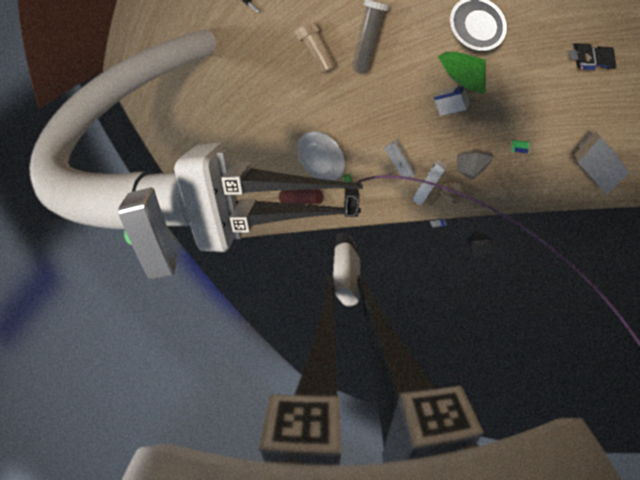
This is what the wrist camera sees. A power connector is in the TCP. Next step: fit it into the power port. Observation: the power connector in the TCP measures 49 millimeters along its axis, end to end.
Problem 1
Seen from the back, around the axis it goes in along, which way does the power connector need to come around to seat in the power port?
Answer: Clockwise
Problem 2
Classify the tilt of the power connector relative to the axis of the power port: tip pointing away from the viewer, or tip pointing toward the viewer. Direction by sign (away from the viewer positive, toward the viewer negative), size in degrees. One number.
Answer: -2
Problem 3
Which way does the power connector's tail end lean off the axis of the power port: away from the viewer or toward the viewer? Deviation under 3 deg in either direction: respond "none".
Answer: none
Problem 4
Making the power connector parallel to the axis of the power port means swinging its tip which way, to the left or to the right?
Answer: left
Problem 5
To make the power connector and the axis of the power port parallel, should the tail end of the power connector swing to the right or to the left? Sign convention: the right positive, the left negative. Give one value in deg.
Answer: 3
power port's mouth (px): (351, 206)
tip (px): (347, 241)
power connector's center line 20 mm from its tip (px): (347, 261)
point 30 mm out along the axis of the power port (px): (354, 227)
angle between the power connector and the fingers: 22 deg
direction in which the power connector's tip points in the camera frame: [0.08, -0.65, 0.76]
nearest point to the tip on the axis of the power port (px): (355, 240)
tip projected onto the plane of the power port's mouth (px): (345, 206)
